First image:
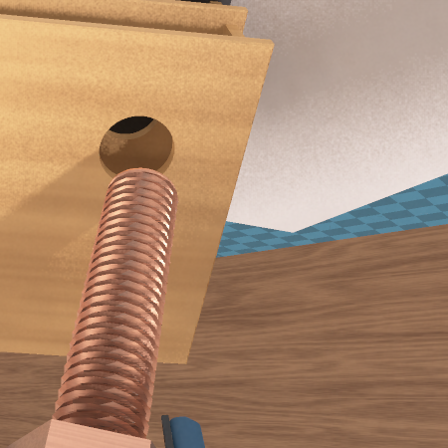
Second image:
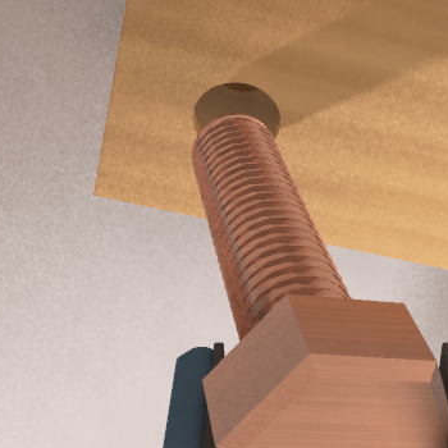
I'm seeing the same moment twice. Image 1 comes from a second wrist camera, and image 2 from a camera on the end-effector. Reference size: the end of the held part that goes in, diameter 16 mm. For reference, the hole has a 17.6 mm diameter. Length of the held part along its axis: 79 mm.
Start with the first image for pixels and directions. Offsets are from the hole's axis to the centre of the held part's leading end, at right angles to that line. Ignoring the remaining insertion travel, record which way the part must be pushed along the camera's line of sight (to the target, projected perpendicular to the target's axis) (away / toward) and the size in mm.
Toward, 3 mm
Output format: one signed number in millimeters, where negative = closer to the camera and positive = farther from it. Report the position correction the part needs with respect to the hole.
-3
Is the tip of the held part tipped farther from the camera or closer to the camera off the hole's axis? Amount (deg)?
closer, 8°
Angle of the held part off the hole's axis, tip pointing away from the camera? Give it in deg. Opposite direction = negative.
-8
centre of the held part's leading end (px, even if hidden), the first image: (142, 194)
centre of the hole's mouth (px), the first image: (136, 151)
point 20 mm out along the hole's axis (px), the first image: (145, 193)
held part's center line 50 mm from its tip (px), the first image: (107, 383)
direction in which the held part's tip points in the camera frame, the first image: [0.20, -0.73, 0.65]
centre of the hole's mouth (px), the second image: (236, 120)
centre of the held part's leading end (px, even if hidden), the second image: (233, 151)
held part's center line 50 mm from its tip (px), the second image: (291, 307)
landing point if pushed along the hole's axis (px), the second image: (238, 107)
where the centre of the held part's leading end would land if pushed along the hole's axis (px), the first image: (136, 163)
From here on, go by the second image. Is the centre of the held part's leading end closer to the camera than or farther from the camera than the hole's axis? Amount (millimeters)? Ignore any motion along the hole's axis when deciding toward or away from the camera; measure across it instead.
closer, 3 mm
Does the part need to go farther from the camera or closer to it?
Farther from the camera, by 3 mm.
